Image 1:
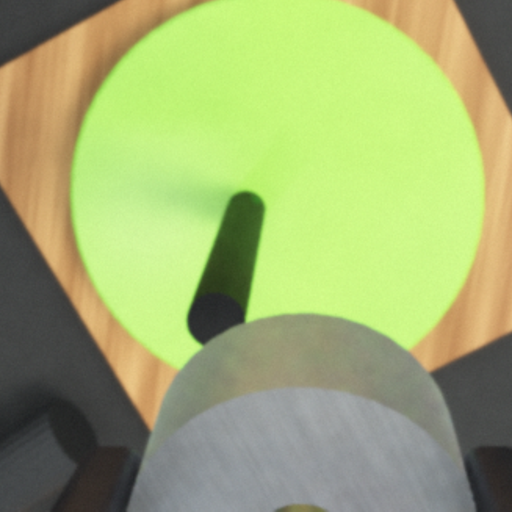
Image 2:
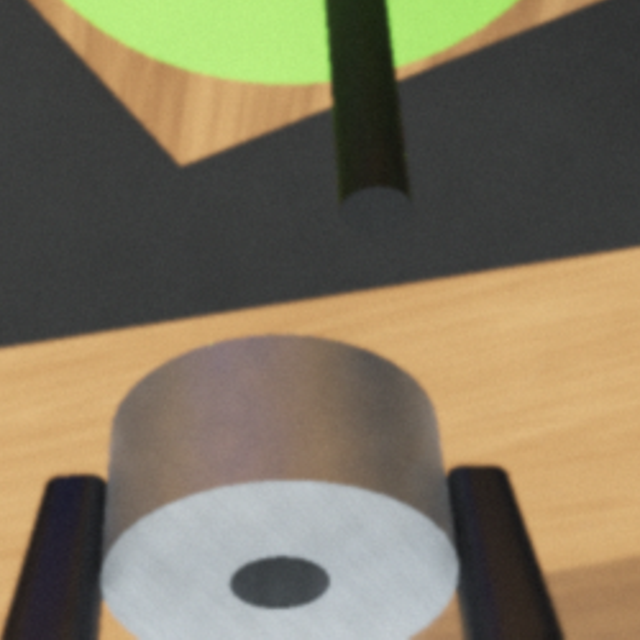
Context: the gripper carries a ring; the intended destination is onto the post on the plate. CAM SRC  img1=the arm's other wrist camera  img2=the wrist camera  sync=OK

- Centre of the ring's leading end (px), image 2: x=274, y=436
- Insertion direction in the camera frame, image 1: [0.00, -0.18, 0.98]
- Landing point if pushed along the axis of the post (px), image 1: x=303, y=340
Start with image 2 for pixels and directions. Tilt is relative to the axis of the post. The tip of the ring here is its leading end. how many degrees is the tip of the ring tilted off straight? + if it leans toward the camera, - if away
-4°
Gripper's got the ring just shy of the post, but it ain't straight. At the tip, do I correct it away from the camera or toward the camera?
Toward
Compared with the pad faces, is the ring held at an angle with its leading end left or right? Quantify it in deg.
1° left
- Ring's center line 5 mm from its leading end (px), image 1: x=302, y=479
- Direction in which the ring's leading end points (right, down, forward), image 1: [0.01, -0.25, 0.97]
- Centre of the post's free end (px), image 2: x=376, y=211
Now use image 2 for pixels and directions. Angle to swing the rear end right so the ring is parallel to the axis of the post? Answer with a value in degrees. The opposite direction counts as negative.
-1
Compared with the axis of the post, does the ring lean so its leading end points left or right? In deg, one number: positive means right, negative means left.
-1
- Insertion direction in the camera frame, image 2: [-0.02, -0.70, 0.71]
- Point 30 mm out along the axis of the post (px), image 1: x=184, y=434
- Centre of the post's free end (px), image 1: x=215, y=321
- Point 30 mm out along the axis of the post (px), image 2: x=401, y=466
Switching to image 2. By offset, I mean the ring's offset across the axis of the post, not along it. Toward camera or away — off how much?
3.1 mm toward the camera.
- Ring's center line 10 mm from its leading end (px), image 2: x=278, y=535
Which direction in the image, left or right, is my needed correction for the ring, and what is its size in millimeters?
Right, 11.3 mm
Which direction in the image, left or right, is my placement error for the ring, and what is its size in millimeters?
Left, 11.3 mm
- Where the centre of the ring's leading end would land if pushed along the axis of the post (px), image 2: x=267, y=198
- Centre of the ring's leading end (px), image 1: x=303, y=449
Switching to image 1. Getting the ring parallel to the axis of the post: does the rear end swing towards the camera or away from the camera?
Towards
